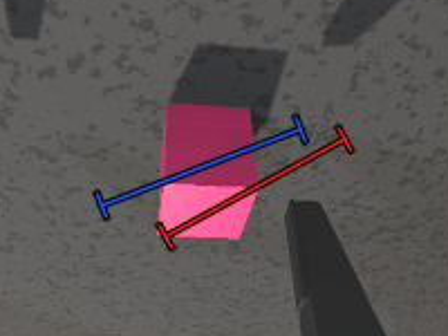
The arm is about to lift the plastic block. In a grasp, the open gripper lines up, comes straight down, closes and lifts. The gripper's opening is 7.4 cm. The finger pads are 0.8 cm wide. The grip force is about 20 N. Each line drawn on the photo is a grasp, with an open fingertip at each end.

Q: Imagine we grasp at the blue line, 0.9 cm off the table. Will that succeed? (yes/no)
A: yes
